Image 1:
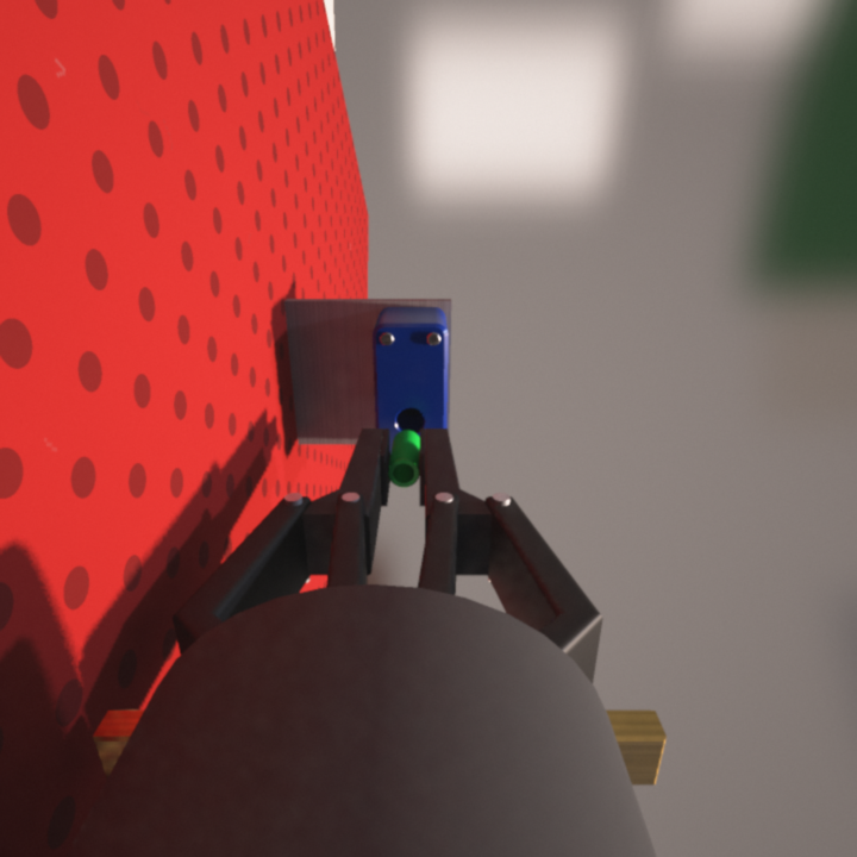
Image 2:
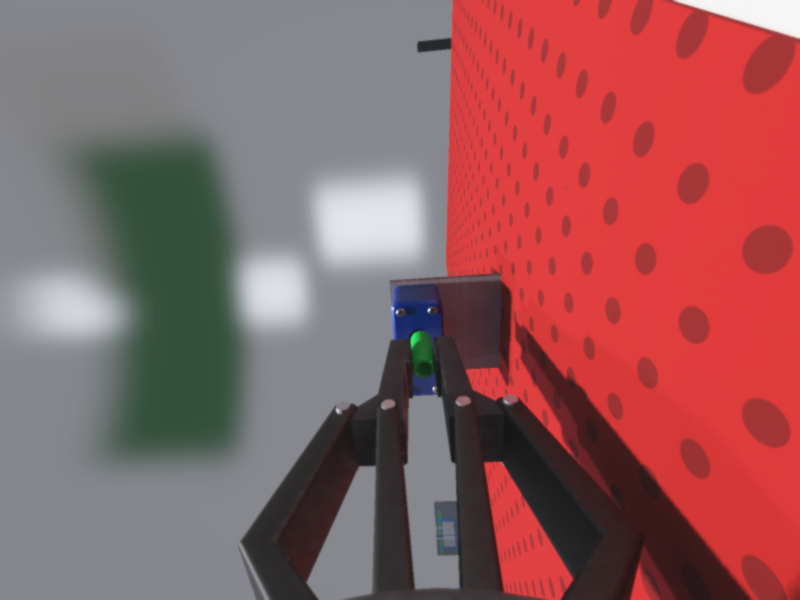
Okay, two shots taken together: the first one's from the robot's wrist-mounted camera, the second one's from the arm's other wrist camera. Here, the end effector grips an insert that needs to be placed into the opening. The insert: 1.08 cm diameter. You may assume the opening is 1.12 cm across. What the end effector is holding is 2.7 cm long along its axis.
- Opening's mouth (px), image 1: (410, 421)
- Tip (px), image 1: (406, 443)
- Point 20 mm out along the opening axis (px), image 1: (408, 442)
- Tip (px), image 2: (421, 340)
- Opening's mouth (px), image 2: (419, 338)
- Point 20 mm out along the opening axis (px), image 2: (420, 356)
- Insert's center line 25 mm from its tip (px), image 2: (423, 366)
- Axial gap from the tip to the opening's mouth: 10.9 mm
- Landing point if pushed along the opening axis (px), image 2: (420, 331)
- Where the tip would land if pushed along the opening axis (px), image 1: (407, 432)
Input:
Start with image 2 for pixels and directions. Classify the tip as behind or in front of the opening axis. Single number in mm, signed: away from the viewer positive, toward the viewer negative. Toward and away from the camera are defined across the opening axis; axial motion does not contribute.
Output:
-4.6
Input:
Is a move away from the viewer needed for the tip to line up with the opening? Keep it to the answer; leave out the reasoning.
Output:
Yes
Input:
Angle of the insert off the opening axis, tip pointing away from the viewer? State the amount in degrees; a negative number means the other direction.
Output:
-2
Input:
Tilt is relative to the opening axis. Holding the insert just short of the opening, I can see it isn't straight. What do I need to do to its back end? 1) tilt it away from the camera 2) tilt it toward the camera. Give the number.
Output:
2
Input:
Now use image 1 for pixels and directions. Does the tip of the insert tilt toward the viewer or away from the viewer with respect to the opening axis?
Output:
Away
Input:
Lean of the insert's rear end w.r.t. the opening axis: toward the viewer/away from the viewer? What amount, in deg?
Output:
Toward, 2°
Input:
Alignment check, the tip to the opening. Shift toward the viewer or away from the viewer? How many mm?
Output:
Toward, 4.6 mm
